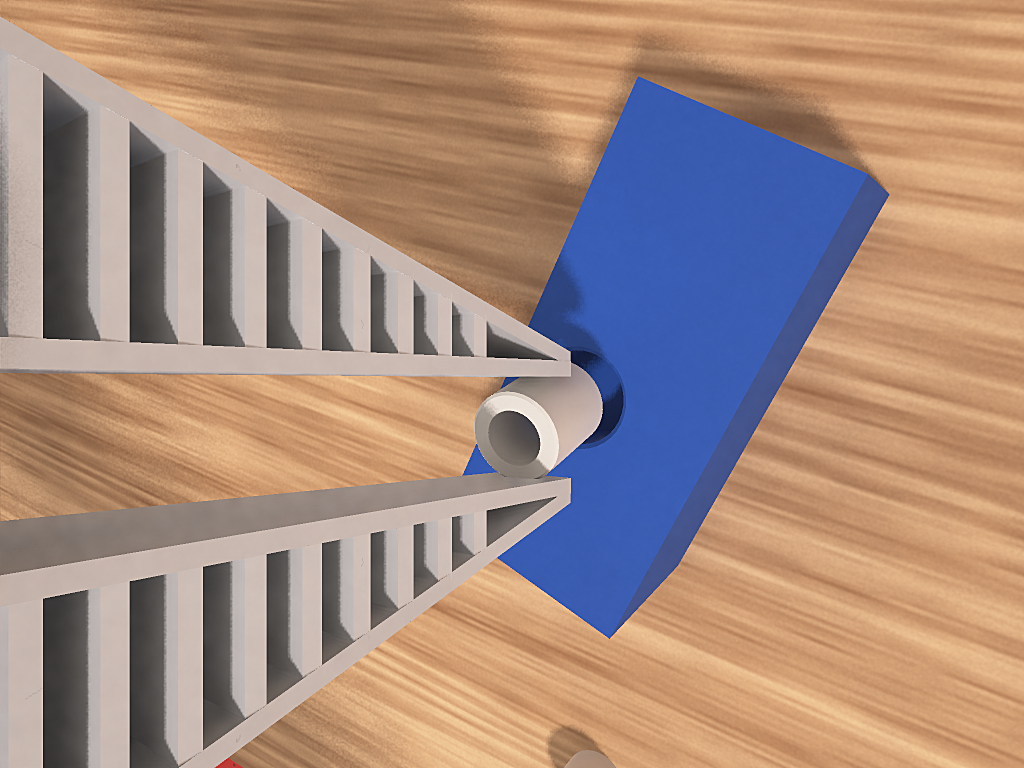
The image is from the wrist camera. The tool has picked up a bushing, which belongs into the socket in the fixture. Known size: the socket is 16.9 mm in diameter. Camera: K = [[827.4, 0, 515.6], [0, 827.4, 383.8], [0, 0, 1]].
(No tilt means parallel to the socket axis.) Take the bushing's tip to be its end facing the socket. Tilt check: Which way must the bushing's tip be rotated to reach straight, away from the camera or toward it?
The tip must be rotated 5° away from the camera.
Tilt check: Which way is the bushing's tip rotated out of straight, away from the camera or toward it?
The tip is rotated 5° toward the camera.
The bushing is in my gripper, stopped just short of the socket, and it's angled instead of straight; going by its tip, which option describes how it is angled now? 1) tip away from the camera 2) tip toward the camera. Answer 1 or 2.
2
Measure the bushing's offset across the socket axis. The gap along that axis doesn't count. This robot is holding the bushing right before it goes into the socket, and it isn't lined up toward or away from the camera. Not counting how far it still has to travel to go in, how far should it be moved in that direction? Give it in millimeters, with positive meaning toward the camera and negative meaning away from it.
-3 mm
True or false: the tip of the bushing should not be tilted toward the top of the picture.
True
